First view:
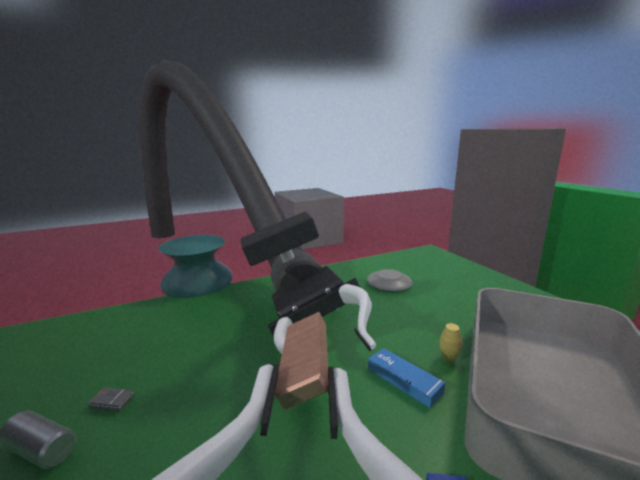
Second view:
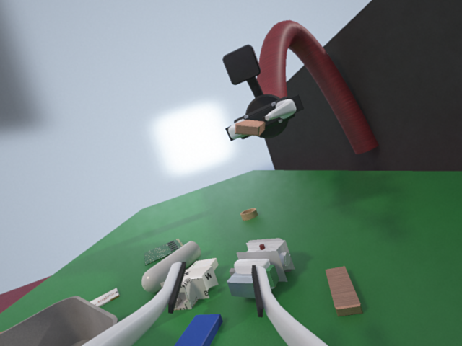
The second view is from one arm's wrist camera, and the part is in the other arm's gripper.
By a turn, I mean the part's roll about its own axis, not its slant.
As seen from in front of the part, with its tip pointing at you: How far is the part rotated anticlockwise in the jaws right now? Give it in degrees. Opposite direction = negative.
-29

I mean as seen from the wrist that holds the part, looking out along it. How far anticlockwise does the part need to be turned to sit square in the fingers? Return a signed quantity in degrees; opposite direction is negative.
-29

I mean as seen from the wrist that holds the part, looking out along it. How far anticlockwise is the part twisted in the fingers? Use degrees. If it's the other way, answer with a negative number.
29

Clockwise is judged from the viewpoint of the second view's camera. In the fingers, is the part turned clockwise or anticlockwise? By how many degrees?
clockwise, 29°
